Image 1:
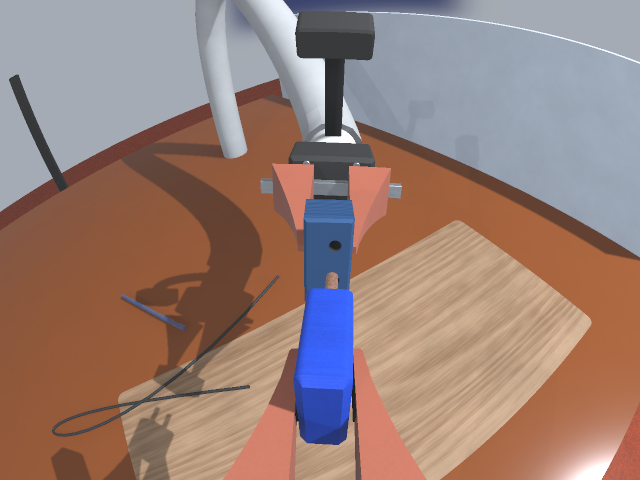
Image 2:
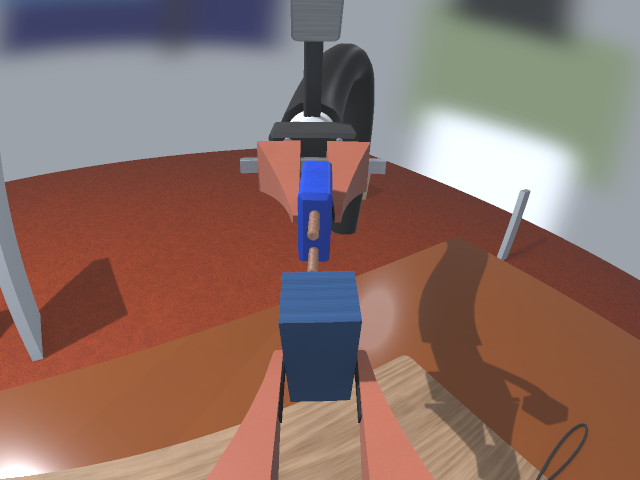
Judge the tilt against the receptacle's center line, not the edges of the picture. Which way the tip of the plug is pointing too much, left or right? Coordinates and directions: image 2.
It points too much to the left.

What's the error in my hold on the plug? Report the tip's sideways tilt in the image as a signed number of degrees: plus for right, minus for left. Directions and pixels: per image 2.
-3°

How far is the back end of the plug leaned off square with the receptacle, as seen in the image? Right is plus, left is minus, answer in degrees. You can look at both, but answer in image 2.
3°

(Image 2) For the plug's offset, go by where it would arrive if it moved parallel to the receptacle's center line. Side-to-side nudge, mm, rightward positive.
-1.5 mm

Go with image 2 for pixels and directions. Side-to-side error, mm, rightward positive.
1.5 mm

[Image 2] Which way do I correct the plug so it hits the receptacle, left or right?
left

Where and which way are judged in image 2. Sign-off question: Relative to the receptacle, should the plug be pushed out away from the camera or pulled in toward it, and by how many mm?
Out away from the camera, 4.4 mm

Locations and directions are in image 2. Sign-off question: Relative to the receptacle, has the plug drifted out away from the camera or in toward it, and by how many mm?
In toward the camera, 4.4 mm
